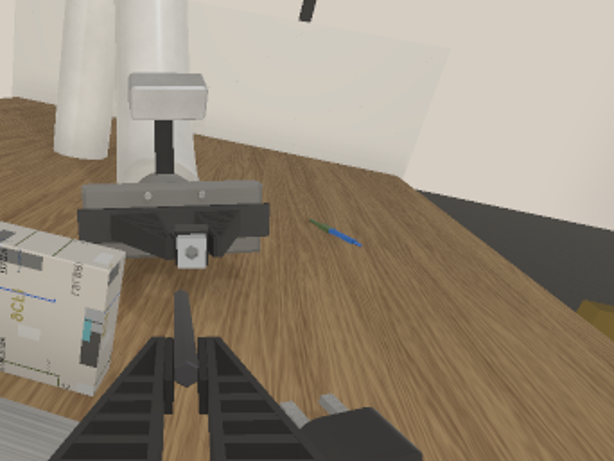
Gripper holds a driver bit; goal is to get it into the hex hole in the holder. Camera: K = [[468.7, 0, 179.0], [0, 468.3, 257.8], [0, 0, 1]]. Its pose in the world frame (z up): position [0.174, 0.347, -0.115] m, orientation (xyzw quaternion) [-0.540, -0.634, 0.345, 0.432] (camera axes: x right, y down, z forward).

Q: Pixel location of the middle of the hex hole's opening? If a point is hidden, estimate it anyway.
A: [191, 253]
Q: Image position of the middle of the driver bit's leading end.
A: [180, 296]
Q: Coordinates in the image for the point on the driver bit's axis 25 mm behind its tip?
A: [182, 314]
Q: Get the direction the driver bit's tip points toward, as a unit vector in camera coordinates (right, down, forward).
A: [-0.01, -0.13, 0.99]
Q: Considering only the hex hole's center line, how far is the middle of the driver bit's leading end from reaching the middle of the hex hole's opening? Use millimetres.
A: Hard to tell when looking along the axis: probably 35 to 58 mm. A look from the side would settle it.
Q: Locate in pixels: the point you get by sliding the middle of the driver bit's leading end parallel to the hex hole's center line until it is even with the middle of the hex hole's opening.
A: [182, 256]
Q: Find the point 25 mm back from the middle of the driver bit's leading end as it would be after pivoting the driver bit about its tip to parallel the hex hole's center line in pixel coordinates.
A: [179, 324]
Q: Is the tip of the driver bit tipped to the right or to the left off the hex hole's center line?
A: left
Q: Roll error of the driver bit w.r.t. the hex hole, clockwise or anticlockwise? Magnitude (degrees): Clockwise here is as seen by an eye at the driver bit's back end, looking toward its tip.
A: Unclear from this view: probably between 24° clockwise and 11° anticlockwise. A closer look or another angle would help.
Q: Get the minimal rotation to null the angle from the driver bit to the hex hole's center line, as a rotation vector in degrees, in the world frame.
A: [0, 8, 0]
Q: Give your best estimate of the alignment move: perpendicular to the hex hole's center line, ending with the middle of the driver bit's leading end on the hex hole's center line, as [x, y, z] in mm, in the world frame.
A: [-0.3, 3.8, 2.4]
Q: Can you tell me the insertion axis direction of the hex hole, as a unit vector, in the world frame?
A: [-0.99, 0.00, -0.13]
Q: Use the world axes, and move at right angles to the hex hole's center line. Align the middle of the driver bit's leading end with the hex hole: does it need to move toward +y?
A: yes
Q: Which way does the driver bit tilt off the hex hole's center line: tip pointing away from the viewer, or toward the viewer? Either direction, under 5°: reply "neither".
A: away
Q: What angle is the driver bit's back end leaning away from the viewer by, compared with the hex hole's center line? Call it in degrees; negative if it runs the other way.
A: -8
